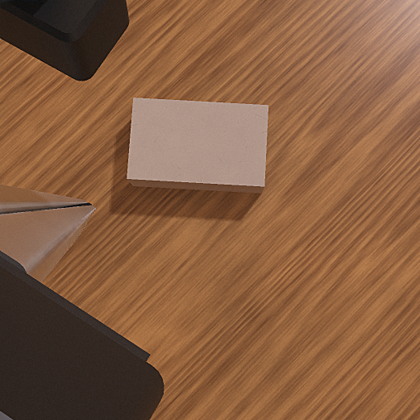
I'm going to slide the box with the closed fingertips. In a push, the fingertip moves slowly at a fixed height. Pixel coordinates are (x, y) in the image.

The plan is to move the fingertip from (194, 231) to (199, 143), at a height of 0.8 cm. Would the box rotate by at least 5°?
No.
